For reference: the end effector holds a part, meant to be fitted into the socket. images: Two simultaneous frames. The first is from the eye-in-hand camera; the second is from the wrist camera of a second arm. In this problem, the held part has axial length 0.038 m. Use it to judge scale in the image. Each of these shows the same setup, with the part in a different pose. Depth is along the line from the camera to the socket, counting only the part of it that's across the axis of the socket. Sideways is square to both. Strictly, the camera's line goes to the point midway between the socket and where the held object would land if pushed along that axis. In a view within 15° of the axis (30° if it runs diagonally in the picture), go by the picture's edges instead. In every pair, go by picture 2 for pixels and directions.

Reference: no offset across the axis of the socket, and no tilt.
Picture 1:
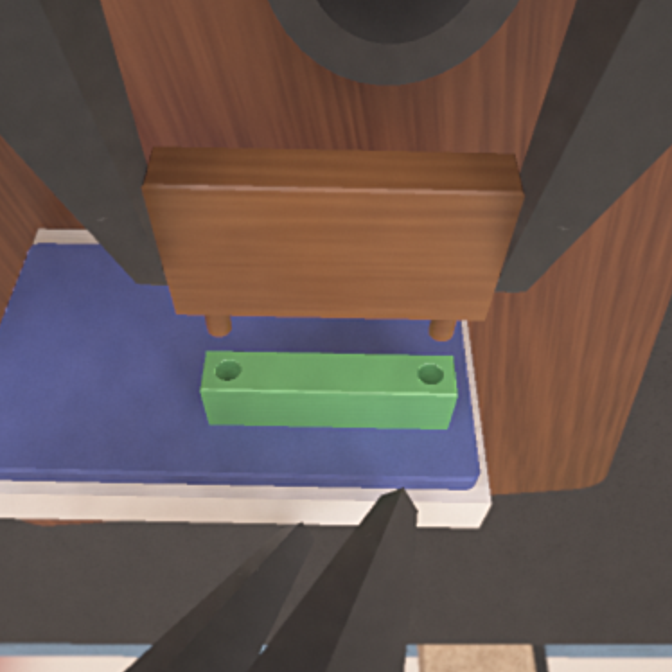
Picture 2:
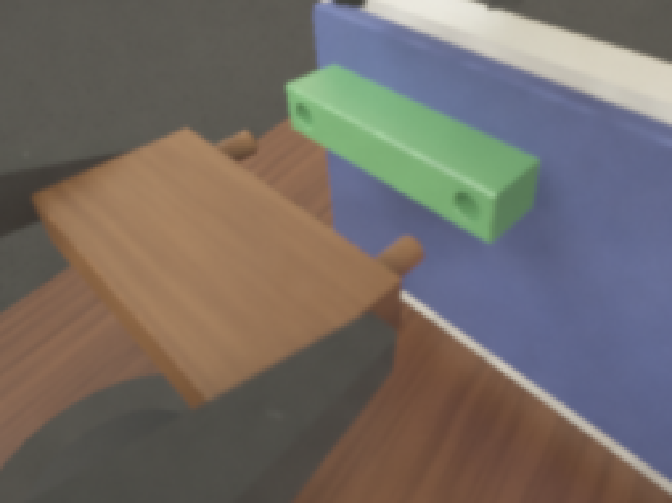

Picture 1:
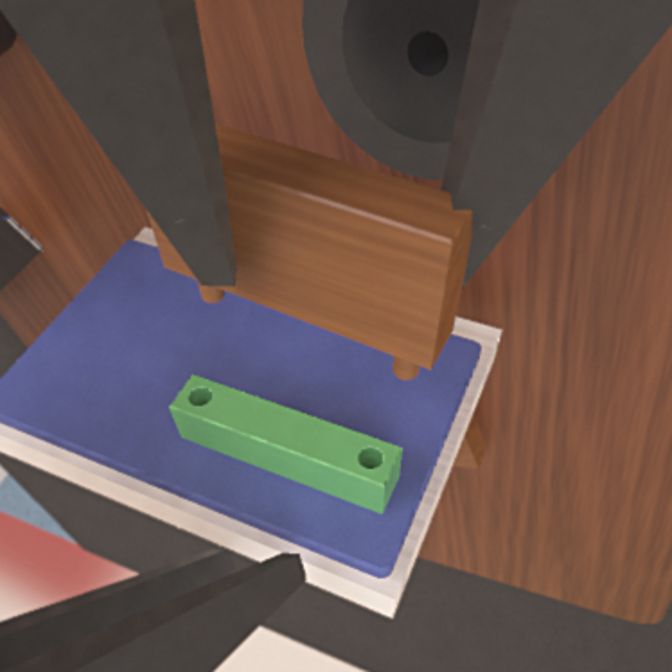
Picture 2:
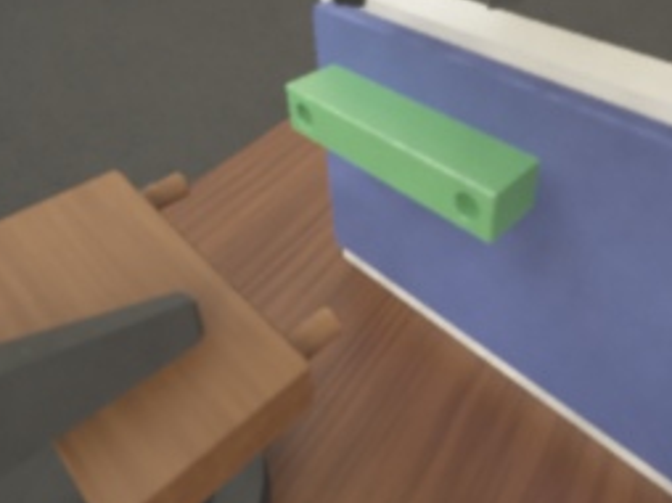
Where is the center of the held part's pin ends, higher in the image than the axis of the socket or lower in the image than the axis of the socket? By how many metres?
lower, 0.002 m

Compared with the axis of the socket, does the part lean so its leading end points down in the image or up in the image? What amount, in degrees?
down, 0.3°

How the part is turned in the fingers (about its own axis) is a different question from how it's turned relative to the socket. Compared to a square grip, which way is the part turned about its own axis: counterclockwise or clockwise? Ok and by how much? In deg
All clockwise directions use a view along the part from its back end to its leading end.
clockwise, 27.4°

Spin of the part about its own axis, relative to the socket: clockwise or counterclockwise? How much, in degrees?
clockwise, 4.2°

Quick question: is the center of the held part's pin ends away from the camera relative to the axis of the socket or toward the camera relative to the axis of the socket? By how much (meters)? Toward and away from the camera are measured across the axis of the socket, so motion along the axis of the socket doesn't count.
away, 0.008 m

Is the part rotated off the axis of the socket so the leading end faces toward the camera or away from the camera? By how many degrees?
toward, 0.4°

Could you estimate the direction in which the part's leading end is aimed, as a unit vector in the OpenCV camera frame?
[0.67, -0.40, 0.62]

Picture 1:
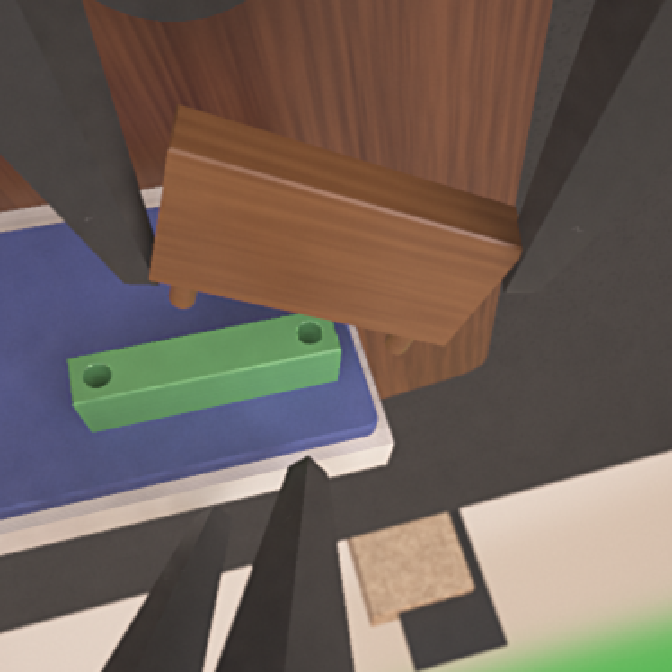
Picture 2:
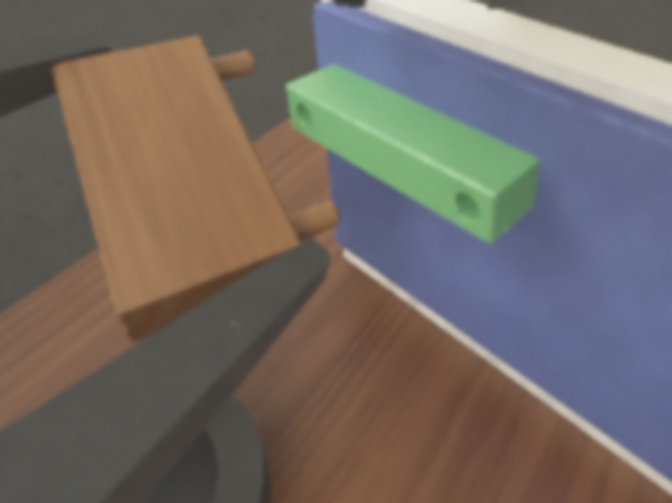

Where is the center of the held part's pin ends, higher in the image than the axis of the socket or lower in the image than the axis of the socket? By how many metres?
higher, 0.013 m

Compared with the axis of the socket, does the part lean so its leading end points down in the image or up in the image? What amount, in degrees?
down, 10.8°

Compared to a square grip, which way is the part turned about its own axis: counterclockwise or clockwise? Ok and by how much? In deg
counterclockwise, 0.7°

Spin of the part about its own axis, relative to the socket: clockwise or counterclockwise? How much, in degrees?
clockwise, 16.3°

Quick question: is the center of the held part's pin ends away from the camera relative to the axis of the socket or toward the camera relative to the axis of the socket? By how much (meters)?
away, 0.013 m

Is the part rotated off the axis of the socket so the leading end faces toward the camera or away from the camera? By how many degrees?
toward, 13.0°

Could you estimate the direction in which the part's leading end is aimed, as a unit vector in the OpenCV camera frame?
[0.85, -0.28, 0.44]

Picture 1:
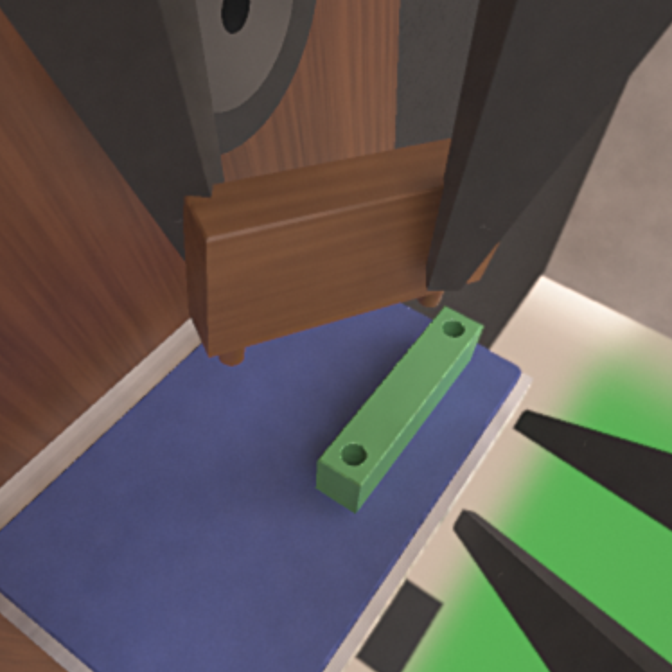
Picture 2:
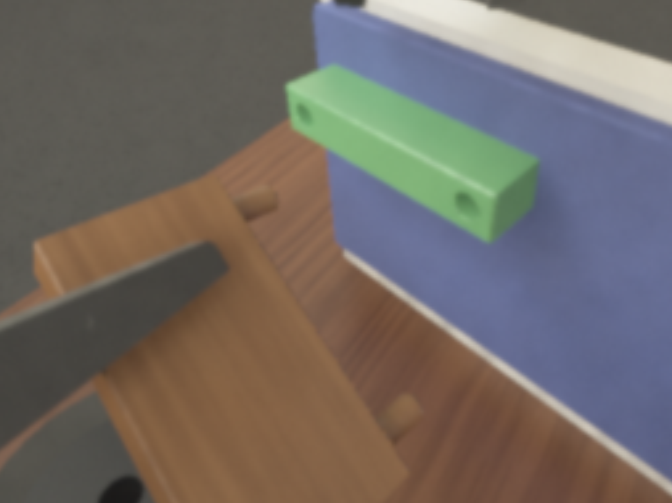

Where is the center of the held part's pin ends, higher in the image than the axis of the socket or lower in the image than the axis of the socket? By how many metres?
lower, 0.018 m

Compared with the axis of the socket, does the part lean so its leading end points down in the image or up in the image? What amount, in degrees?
down, 5.0°

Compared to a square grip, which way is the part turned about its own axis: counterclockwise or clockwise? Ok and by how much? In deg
counterclockwise, 26.5°

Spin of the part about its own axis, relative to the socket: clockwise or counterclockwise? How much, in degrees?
clockwise, 29.3°

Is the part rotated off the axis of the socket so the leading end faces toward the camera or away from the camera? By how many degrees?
away, 5.0°

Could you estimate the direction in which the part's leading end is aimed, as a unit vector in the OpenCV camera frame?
[0.66, -0.30, 0.69]

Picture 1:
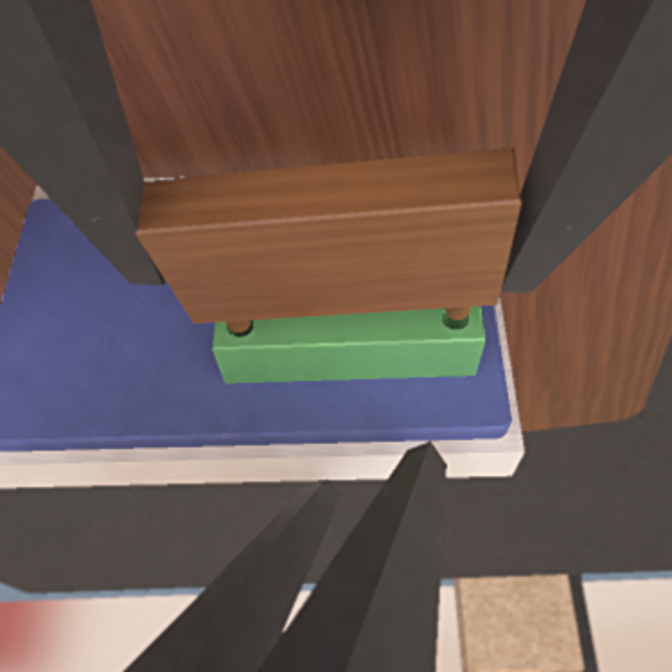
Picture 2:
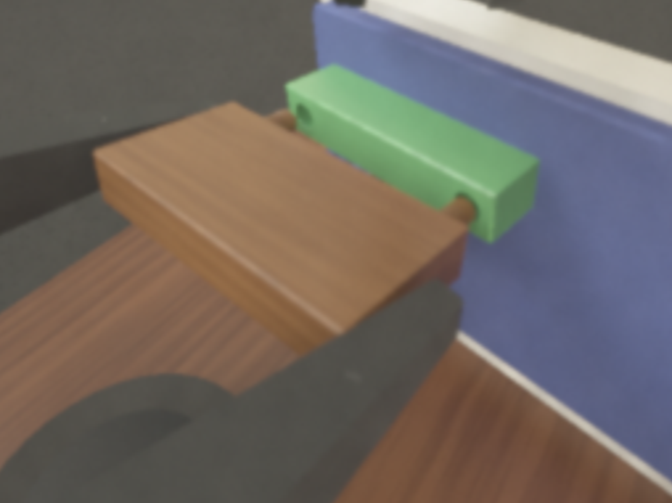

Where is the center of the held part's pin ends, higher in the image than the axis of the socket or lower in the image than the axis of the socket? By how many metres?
0.000 m

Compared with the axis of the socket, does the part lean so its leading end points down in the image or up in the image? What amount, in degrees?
down, 1.6°

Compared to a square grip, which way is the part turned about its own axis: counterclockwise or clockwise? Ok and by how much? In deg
counterclockwise, 0.8°

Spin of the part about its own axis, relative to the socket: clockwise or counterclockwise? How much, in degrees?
clockwise, 1.1°

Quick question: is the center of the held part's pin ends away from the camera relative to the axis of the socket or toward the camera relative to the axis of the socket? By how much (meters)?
0.000 m

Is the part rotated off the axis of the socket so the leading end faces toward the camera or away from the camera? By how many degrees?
away, 7.6°

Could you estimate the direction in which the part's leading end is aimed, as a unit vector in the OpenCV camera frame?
[0.60, -0.34, 0.73]
